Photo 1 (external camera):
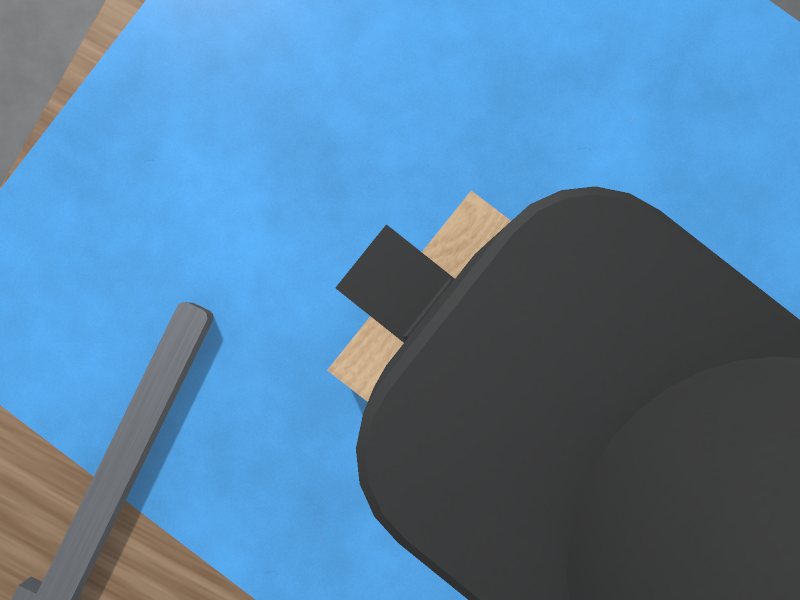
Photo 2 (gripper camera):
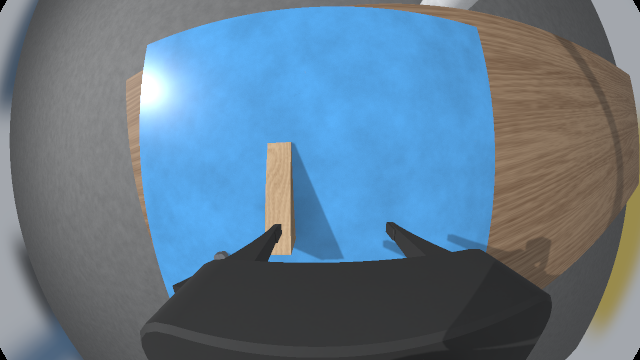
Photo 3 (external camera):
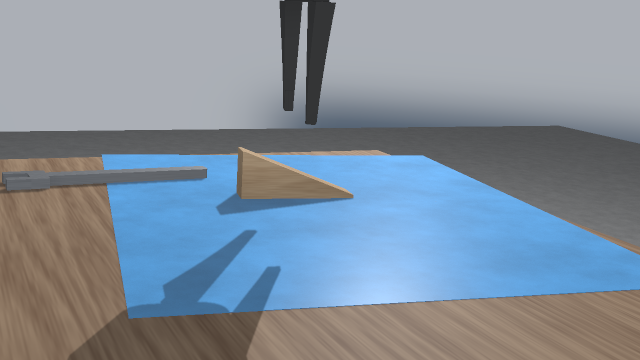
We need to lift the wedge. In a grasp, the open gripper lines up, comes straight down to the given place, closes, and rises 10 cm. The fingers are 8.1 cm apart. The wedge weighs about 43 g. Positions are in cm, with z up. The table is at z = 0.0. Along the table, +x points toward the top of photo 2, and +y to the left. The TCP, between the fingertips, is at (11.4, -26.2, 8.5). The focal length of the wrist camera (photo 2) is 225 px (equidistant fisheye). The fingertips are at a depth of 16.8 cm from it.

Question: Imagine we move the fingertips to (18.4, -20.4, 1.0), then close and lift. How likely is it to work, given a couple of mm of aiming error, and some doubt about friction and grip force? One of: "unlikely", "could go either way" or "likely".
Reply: unlikely

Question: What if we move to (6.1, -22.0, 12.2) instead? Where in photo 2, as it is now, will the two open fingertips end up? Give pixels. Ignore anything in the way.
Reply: (223, 307) and (333, 314)

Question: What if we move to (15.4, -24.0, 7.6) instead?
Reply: (254, 177) and (358, 175)

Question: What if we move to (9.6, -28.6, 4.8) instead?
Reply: (314, 234) and (397, 231)
